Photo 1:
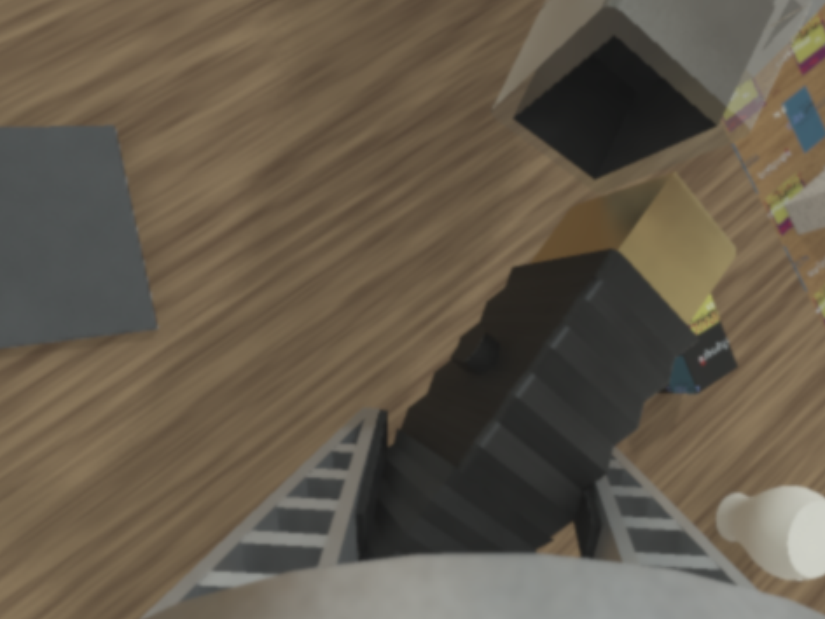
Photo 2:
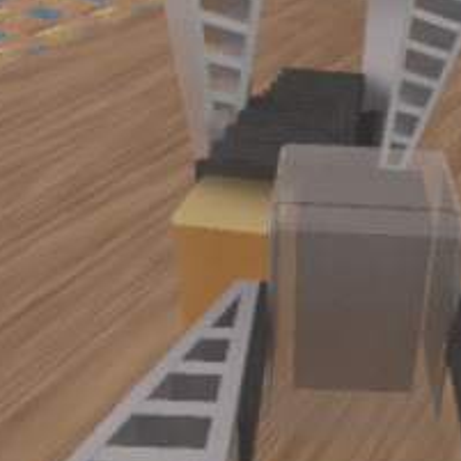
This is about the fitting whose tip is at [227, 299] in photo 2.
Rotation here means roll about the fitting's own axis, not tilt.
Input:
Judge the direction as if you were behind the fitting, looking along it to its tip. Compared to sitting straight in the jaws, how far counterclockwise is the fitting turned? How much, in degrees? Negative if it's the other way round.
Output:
-24
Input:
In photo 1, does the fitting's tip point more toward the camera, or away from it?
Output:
Away
